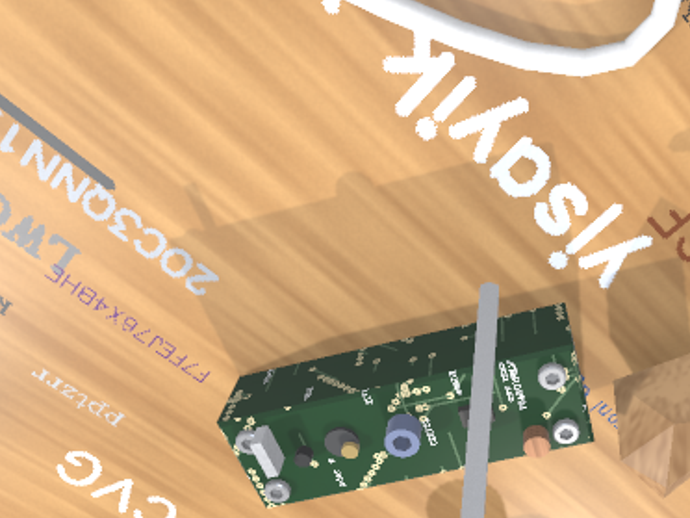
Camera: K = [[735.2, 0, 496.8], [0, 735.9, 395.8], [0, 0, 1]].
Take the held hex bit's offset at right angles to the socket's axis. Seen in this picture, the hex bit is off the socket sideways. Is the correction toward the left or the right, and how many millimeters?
Toward the left, 13.9 mm

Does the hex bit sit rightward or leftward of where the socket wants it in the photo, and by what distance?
Rightward, 13.9 mm

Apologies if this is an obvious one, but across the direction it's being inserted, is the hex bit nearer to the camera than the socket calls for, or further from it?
nearer

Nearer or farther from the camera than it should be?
nearer

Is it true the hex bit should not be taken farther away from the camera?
No

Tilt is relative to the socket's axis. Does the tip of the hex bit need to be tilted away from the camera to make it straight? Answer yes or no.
yes
